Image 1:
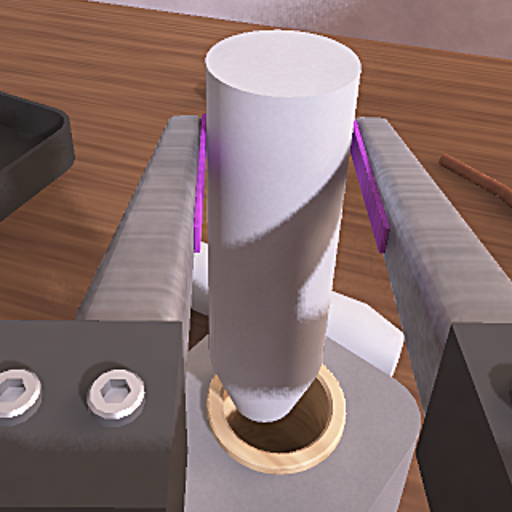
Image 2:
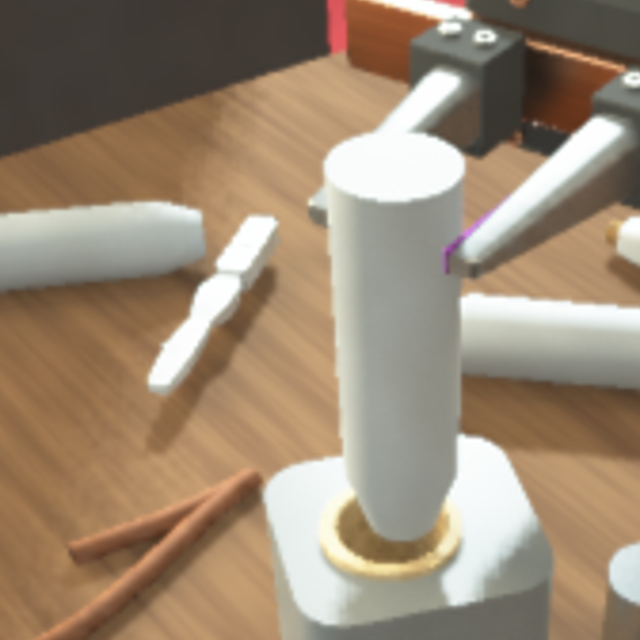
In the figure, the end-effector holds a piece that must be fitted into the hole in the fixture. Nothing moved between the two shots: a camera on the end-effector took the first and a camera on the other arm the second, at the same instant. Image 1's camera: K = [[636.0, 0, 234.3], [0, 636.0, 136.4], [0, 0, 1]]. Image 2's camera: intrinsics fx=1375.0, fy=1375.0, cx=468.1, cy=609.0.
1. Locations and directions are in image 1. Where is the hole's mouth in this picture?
(276, 400)

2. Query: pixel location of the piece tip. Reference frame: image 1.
(263, 392)

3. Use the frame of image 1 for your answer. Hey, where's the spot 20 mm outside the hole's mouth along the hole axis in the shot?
(280, 337)

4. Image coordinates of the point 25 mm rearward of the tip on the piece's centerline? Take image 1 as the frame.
(268, 311)

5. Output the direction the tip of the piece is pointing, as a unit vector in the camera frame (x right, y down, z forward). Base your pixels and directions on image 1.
[-0.01, 0.85, 0.53]

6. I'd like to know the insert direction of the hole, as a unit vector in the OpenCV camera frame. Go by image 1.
[-0.01, 0.85, 0.53]

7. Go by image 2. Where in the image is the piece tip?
(402, 518)

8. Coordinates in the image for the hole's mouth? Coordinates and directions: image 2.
(391, 523)

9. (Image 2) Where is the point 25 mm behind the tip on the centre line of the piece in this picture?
(400, 421)

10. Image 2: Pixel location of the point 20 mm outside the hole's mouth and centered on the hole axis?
(389, 448)

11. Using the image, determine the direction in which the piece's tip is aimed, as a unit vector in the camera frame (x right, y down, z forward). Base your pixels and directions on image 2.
[-0.02, 0.70, 0.71]

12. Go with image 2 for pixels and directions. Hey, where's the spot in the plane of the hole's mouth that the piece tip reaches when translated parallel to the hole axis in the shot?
(403, 528)

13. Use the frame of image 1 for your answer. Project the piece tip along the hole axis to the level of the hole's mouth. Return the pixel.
(262, 400)

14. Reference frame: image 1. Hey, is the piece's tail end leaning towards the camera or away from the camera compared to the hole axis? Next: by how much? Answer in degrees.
0°

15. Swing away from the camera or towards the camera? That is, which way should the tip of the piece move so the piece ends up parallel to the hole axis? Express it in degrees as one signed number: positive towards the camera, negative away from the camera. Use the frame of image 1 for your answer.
0

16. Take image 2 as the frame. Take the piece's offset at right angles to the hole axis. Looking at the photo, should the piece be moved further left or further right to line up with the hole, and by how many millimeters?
Further left, 2.4 mm

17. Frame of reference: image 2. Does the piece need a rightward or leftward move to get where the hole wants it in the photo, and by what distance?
Leftward, 2.4 mm
